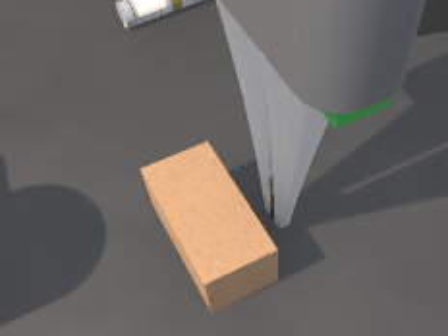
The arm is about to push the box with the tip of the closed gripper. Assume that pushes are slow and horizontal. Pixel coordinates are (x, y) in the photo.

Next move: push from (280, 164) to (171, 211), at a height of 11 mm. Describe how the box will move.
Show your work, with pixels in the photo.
In the photo, it goes mostly left.
The center of mass is at (209, 225). Projected to the push's height, it's at (210, 229).
The push's line passes above the center of mass.
Pushing left, above the center of mass, turns it counterclockwise.
Answer: It slides, and turns counterclockwise by about 40° (seen from above).
